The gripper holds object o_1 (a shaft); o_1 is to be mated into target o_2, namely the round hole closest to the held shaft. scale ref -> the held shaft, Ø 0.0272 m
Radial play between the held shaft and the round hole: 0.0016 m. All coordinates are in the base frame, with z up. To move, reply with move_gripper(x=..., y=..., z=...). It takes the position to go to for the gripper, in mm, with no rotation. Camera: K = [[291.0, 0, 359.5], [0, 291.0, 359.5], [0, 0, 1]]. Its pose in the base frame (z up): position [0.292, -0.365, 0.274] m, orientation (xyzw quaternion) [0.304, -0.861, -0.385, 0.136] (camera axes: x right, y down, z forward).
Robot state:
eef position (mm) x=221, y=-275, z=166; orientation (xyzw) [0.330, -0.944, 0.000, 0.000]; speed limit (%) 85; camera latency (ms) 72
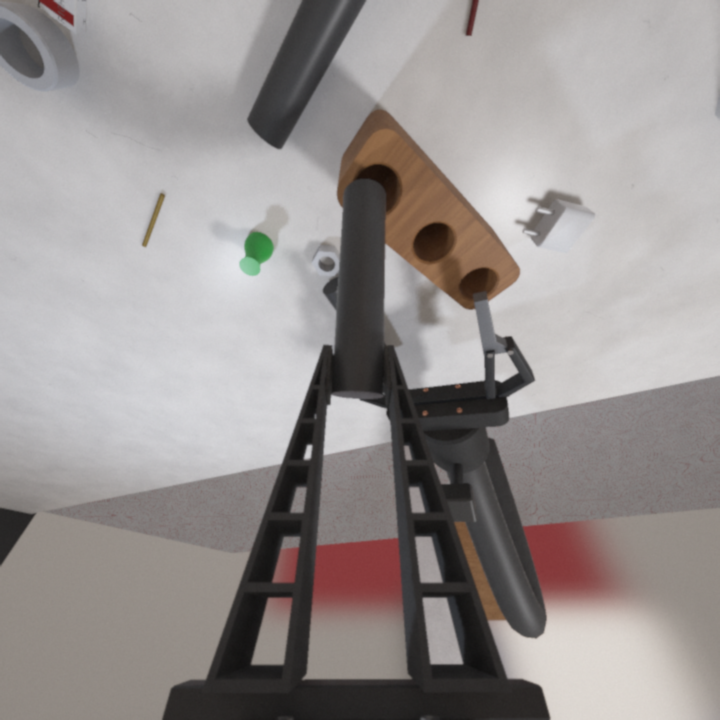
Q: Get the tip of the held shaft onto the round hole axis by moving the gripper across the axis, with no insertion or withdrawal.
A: move_gripper(x=215, y=-281, z=166)
